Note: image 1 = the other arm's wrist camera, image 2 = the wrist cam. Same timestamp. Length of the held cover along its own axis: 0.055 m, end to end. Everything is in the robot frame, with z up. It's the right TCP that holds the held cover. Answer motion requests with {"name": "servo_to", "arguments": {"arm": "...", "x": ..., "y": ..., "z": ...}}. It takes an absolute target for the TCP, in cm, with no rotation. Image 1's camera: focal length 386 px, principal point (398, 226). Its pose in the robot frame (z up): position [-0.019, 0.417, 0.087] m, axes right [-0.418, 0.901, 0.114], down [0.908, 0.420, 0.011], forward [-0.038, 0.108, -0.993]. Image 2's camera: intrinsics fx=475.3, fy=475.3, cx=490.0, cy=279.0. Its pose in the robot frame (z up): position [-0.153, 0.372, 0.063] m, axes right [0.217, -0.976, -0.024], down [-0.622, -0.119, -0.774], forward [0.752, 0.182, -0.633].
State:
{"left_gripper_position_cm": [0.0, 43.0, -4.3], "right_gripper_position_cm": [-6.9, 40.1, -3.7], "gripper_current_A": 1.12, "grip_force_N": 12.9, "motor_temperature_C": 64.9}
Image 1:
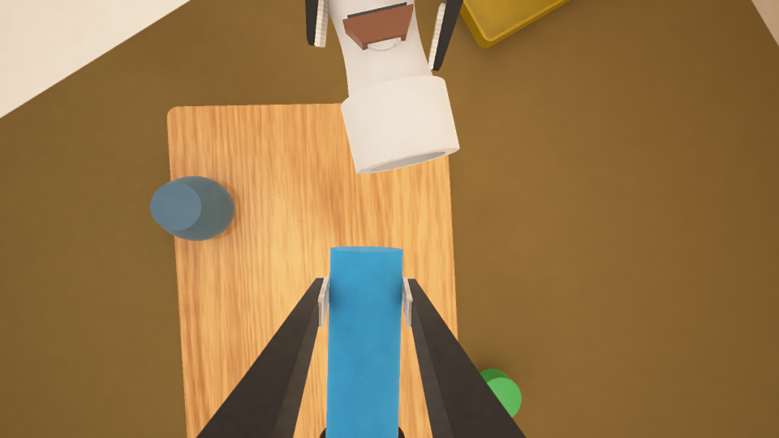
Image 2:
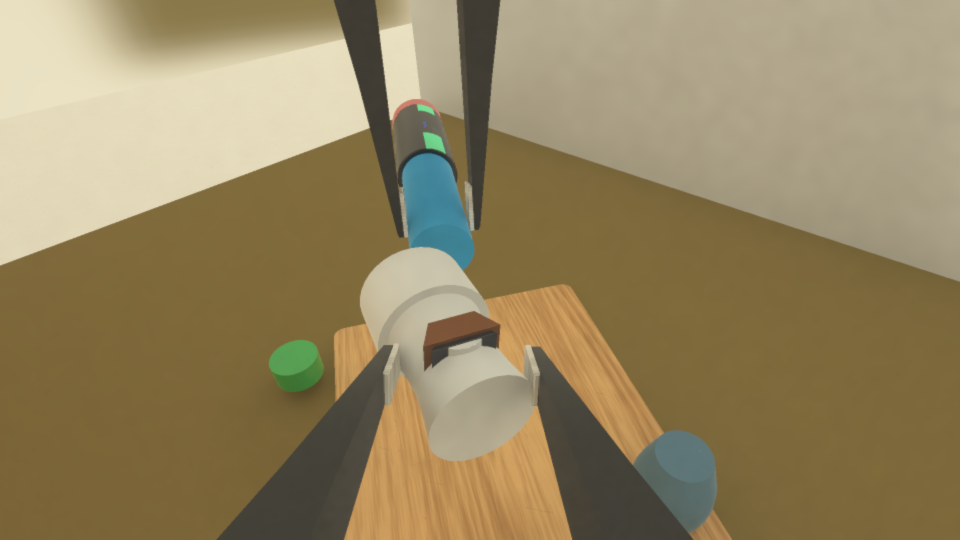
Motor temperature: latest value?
64.9 C
